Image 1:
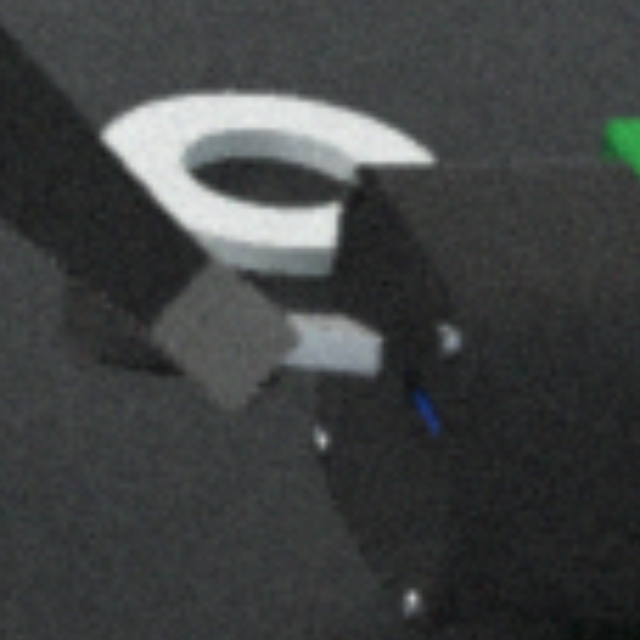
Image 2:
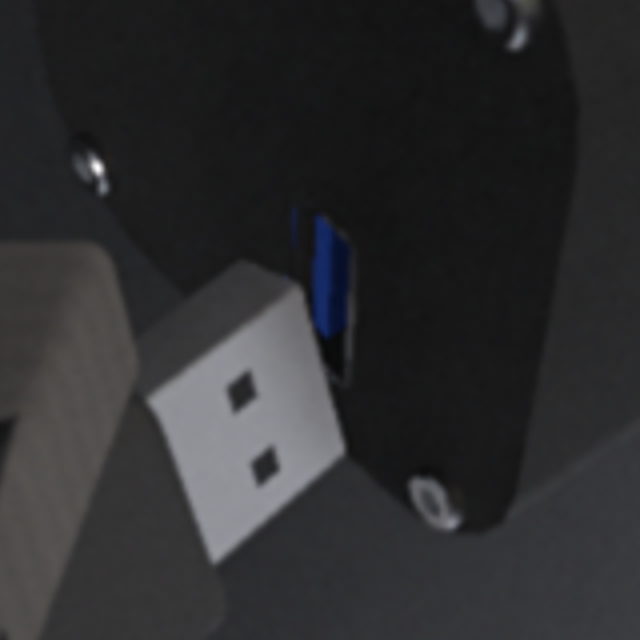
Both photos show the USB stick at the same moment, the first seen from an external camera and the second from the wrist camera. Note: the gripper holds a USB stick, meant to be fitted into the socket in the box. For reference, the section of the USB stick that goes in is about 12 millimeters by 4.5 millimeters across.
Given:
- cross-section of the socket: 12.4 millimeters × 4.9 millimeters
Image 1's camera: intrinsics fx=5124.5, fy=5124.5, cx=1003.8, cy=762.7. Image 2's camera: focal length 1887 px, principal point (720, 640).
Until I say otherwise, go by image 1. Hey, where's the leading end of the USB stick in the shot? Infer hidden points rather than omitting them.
(361, 346)
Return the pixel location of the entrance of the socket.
(421, 405)
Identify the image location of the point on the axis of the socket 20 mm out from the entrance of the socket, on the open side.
(251, 411)
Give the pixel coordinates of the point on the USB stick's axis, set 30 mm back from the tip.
(109, 320)
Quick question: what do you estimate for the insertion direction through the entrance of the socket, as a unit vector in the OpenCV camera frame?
[0.91, -0.06, 0.41]
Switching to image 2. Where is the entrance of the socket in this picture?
(321, 293)
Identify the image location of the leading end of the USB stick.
(296, 356)
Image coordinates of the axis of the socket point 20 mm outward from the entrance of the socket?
(32, 457)
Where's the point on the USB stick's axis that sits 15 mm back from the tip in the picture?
(94, 518)
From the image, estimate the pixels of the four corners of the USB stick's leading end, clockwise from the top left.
(241, 255), (302, 281), (348, 451), (291, 424)
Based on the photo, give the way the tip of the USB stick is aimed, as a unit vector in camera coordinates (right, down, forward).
[0.57, -0.63, 0.53]
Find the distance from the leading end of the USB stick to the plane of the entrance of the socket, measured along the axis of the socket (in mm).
6 mm
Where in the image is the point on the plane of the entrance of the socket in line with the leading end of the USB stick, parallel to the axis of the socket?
(386, 304)
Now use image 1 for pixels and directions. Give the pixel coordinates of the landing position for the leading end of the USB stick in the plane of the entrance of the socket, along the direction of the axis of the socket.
(416, 345)
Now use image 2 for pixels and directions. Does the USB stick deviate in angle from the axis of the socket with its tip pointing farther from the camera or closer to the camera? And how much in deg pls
Farther, 4°
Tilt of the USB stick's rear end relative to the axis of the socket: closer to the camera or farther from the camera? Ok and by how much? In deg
Closer, 4°
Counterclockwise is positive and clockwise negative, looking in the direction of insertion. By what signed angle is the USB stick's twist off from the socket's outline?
+18°
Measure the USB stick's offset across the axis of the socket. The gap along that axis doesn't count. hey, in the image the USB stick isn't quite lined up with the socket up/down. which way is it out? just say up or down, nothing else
down
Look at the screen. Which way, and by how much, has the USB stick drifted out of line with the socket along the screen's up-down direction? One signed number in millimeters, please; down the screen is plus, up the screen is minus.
+2 mm
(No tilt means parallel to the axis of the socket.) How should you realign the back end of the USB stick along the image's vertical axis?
Tilt it up
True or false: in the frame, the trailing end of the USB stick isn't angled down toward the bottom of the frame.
False
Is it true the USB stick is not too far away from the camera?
Yes
